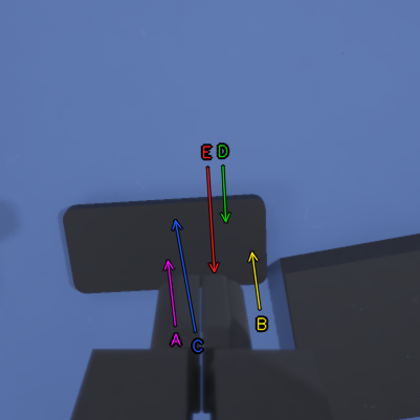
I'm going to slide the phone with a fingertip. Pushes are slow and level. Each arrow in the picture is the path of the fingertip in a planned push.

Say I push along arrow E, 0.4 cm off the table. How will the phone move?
It slides, and turns clockwise by about 45° (seen from above).
